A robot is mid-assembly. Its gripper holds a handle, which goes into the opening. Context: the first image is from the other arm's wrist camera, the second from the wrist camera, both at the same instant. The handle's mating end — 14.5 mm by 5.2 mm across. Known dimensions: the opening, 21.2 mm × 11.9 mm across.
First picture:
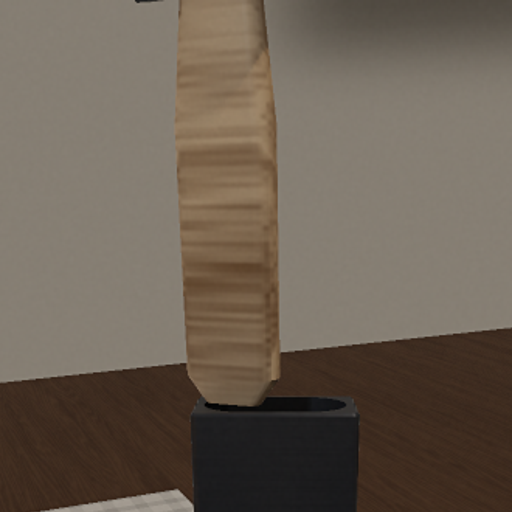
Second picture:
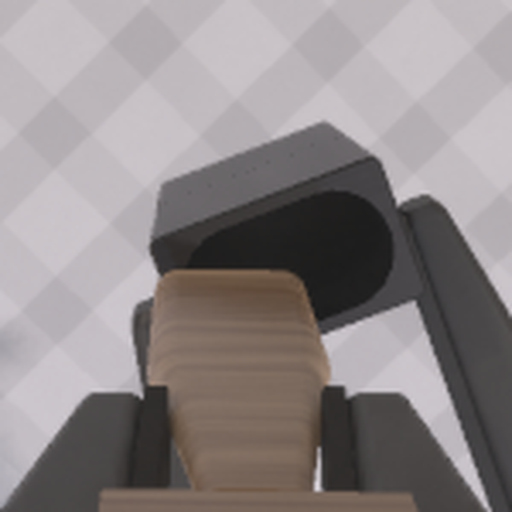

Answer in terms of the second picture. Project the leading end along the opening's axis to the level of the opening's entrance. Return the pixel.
(228, 288)
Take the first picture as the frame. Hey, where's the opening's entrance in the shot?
(275, 404)
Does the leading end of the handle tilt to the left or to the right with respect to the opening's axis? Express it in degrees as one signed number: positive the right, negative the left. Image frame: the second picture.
0
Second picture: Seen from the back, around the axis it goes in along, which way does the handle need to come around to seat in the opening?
Counterclockwise
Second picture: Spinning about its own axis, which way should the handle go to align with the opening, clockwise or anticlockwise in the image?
It should go anticlockwise.
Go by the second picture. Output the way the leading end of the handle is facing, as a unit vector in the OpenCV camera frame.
[-0.05, -0.25, 0.97]
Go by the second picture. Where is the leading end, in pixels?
(228, 289)
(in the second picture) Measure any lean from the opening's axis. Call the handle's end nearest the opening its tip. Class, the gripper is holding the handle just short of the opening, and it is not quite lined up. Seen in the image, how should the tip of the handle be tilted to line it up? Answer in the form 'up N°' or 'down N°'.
down 2°
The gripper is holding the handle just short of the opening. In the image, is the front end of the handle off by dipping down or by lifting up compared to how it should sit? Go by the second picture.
up
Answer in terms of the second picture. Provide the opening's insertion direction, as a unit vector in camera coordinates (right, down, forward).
[-0.05, -0.21, 0.98]
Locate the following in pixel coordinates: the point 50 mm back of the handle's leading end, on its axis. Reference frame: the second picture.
(244, 410)
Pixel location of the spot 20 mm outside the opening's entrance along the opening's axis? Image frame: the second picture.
(300, 297)
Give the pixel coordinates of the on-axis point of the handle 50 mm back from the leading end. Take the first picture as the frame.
(221, 15)
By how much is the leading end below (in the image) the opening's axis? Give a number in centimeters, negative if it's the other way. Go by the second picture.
0.19
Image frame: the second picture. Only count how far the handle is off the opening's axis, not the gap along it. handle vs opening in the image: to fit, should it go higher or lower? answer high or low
high
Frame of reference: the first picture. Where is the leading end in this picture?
(234, 402)
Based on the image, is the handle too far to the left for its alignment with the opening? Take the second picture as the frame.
Yes
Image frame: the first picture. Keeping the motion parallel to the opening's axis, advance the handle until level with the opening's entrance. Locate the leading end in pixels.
(234, 403)
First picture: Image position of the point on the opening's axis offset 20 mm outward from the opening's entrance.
(274, 263)
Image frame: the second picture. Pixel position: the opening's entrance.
(288, 268)
